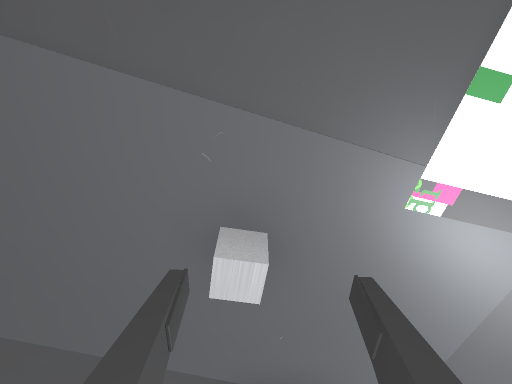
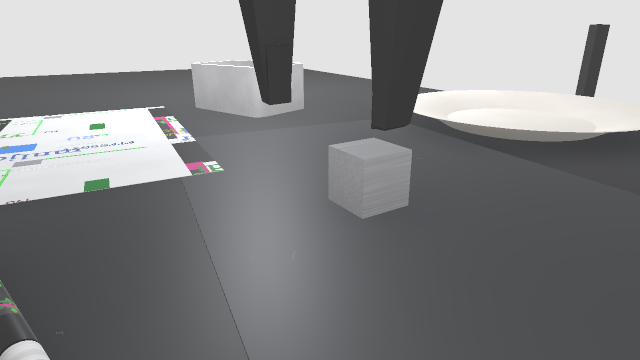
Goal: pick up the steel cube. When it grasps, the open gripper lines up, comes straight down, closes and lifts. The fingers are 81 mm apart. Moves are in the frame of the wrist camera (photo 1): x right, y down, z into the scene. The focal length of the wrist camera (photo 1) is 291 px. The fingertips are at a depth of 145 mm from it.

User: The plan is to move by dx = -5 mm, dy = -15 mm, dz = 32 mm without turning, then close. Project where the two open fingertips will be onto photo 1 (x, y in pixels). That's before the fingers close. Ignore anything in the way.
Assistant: [193, 240] and [326, 245]

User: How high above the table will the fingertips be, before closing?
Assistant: 13 mm

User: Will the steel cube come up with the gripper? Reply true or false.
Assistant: true

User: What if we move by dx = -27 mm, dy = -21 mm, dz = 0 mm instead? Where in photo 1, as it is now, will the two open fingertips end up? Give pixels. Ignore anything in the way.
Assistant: [134, 239] and [297, 245]

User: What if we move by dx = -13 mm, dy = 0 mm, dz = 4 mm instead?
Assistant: [165, 277] and [323, 284]
